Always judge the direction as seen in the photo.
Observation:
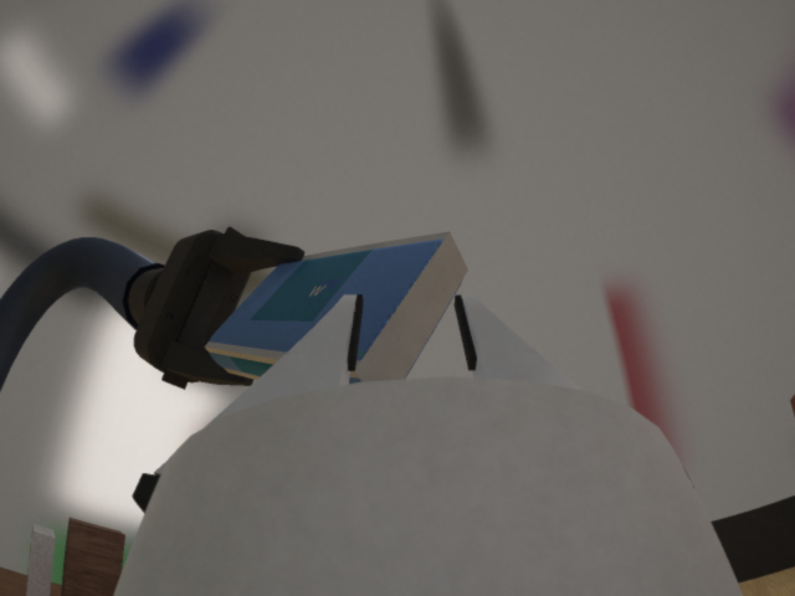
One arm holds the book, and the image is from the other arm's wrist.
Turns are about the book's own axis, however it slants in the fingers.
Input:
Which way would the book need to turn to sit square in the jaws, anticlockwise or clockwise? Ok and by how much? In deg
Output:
22 deg anticlockwise
